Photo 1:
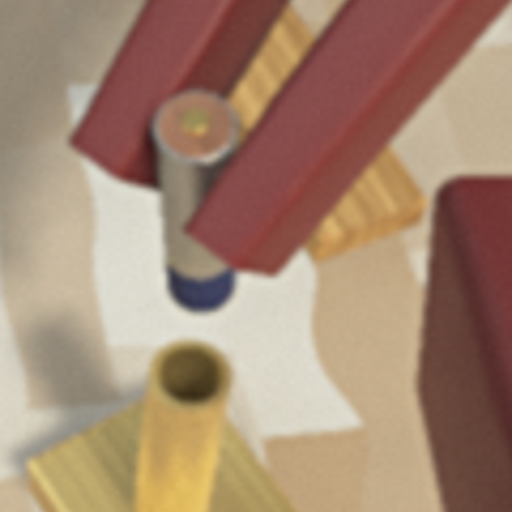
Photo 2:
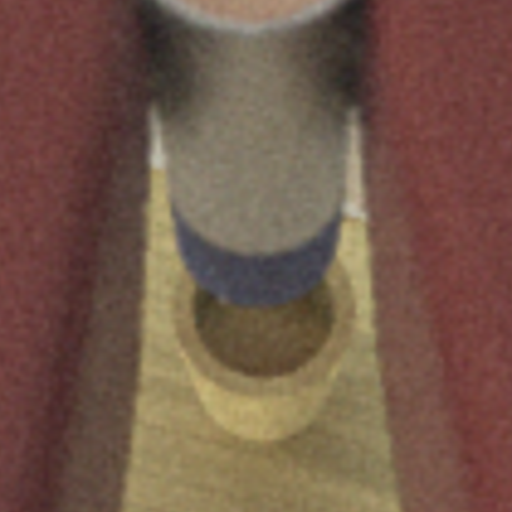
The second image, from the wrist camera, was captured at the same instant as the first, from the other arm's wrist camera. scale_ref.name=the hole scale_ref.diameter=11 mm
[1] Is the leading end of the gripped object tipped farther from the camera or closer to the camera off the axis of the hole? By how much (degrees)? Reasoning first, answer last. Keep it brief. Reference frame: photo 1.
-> Leading end at (201, 283)
30 mm back along its center line: (197, 181)
If it were straight, that would be at (218, 161)
The difference has a component of 21.4 px closer to the camera
At about 5.96 px/mm, that's 21.4 / 5.96 = 3.6 mm
Its upper end leans asin(3.6 / 30) = 7° that way, so its leading end points farther from the camera
Answer: 7° farther

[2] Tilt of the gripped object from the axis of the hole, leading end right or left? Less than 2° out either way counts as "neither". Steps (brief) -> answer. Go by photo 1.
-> Leading end at (201, 283)
30 mm back along its center line: (197, 181)
If it were straight, that would be at (218, 161)
The difference has a component of 17.8 px left
At about 7.52 px/mm, that's 17.8 / 7.52 = 2.4 mm
Its upper end leans asin(2.4 / 30) = 5° that way, so its leading end points right
Answer: Right

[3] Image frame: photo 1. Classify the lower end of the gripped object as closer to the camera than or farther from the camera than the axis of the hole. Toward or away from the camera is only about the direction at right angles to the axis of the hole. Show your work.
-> Leading end at (201, 283), hole at (190, 375)
Gap along the axis ≈ 29.9 mm
Pushed straight in, it lands at (187, 381)
Its miss has a component of 6.5 px closer to the camera
Scale that way ≈ 5.21 px/mm
Offset = 6.5 / 5.21 = 1.2 mm
Answer: Closer
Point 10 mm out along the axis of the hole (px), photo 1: (194, 344)
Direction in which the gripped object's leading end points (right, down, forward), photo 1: [0.08, 0.42, 0.91]
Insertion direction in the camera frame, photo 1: [-0.02, 0.51, 0.86]
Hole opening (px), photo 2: (263, 307)
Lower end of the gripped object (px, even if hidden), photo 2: (257, 229)
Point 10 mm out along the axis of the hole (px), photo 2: (263, 290)
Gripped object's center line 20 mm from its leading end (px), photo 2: (255, 117)
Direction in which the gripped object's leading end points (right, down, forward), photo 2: [0.06, 0.40, 0.92]
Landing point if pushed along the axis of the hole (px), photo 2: (258, 291)
